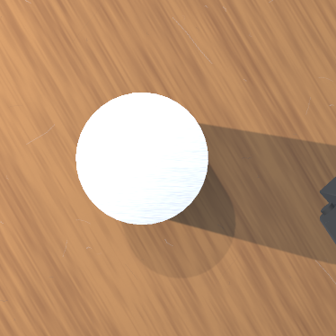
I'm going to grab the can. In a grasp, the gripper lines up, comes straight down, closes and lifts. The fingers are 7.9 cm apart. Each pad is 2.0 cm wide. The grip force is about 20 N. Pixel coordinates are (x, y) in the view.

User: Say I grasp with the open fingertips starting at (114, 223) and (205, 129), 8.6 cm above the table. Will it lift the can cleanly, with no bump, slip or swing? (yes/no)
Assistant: yes
